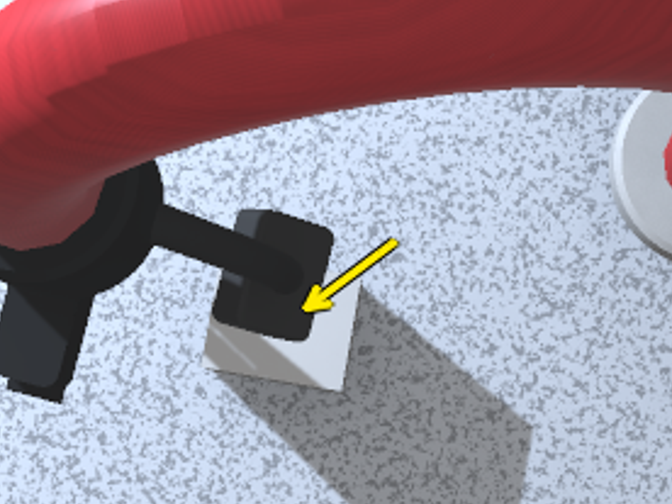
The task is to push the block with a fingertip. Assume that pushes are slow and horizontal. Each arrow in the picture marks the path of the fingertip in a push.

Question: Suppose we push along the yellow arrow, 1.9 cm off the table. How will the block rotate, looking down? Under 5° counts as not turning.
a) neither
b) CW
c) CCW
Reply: b
